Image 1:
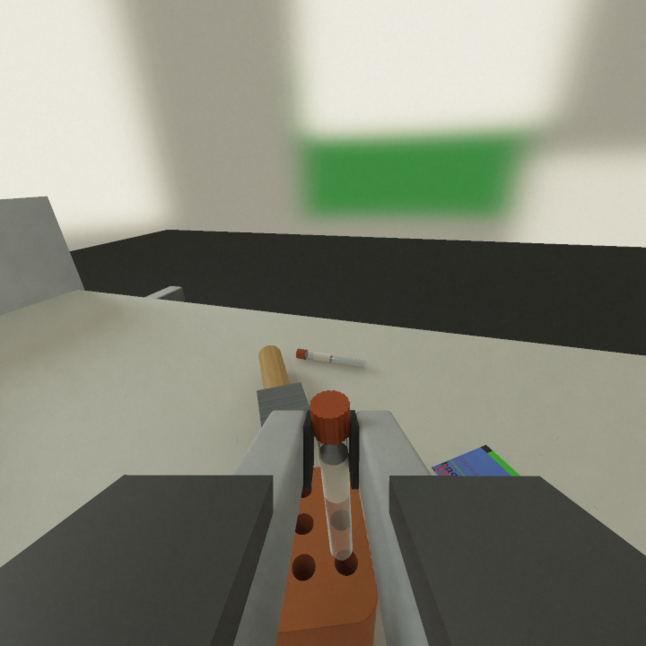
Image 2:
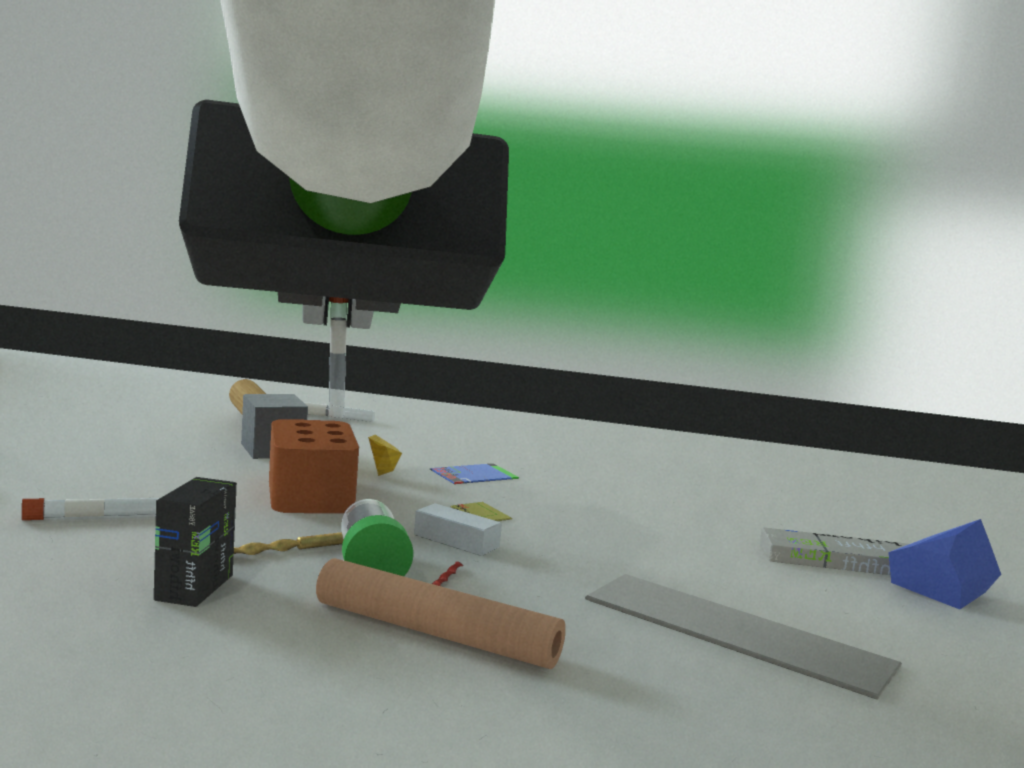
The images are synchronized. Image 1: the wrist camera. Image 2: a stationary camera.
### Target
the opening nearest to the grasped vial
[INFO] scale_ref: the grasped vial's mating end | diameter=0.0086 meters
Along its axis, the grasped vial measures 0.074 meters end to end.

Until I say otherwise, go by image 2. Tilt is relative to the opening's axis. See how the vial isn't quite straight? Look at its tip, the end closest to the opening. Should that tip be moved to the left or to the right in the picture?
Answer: Left

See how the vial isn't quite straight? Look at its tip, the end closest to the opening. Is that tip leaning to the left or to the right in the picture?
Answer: Right

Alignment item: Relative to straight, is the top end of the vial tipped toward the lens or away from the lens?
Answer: The top end is tipped 3° toward the lens.

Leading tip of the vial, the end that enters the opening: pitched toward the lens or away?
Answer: Away

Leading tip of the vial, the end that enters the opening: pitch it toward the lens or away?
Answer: Toward the lens

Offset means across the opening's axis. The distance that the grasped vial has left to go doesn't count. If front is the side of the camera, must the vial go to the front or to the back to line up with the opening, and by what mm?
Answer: To the back, 2.7 mm.

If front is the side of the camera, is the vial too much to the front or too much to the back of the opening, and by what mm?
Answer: Too much to the front, 2.7 mm.

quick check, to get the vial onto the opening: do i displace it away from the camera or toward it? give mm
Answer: away from the camera, 2.7 mm

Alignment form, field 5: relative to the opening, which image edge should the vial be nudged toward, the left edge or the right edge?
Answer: Right edge

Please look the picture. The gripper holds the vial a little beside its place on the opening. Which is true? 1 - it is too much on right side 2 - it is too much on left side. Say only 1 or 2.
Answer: 2
